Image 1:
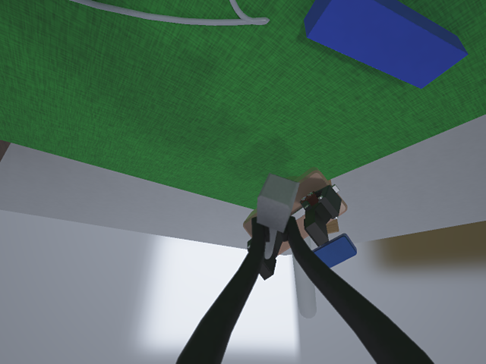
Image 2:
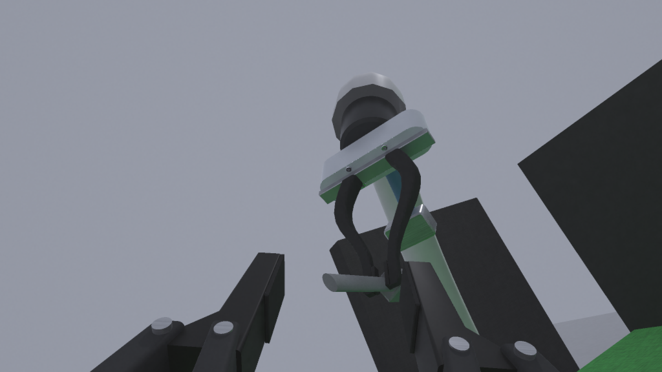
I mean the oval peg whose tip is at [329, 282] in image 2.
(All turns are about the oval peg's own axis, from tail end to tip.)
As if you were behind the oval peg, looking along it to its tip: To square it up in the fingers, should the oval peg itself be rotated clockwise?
No

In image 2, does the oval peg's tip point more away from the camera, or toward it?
Toward

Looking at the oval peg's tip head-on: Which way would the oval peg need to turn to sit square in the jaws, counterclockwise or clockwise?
Clockwise

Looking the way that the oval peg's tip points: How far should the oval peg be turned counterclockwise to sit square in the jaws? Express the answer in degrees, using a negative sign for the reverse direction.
25
